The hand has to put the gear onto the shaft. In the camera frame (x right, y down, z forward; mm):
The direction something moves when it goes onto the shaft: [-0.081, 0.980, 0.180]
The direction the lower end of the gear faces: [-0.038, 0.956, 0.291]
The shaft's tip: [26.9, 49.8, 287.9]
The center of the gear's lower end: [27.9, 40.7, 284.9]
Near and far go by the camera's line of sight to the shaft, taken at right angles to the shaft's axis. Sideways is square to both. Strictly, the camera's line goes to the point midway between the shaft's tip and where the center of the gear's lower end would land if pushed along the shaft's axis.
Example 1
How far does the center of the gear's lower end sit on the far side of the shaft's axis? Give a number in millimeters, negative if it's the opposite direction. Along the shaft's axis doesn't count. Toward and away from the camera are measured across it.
-1.3
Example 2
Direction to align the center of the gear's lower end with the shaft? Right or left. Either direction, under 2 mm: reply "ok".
ok
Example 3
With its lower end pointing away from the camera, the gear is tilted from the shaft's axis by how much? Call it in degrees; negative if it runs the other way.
7
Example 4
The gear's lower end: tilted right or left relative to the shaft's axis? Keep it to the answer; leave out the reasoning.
right
